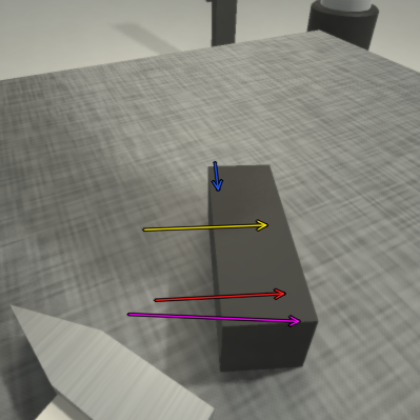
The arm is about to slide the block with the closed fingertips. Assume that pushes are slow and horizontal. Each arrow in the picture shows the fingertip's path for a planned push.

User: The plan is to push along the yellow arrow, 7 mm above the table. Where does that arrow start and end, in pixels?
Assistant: From (144, 229) to (266, 225)

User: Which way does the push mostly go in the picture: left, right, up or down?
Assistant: right

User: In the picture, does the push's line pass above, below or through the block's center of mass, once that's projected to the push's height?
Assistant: Above it

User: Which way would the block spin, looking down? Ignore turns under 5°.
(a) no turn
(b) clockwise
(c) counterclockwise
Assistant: b
